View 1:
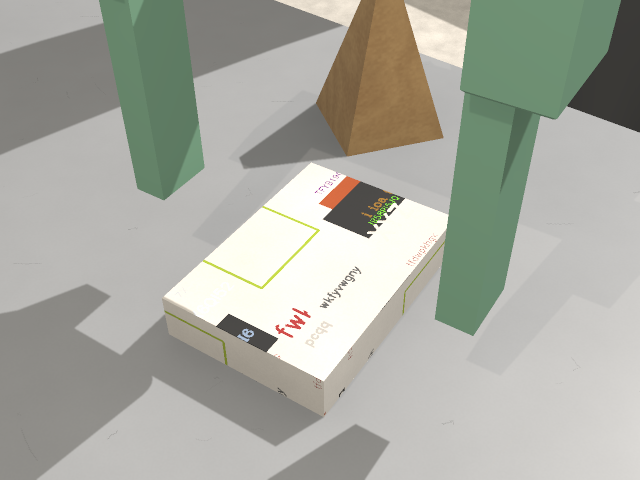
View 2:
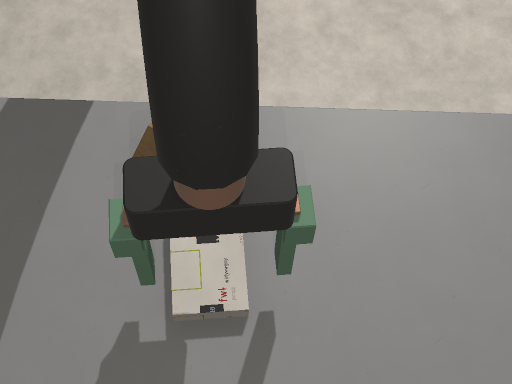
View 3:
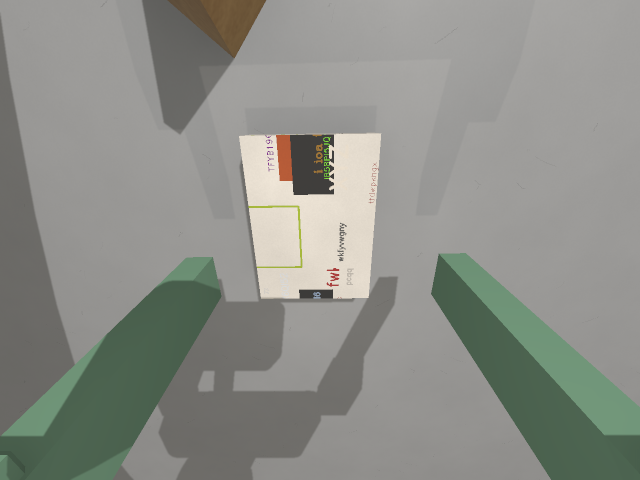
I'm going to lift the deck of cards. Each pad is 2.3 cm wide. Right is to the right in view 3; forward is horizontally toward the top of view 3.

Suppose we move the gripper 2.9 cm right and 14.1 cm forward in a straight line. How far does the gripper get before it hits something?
About 11.0 cm
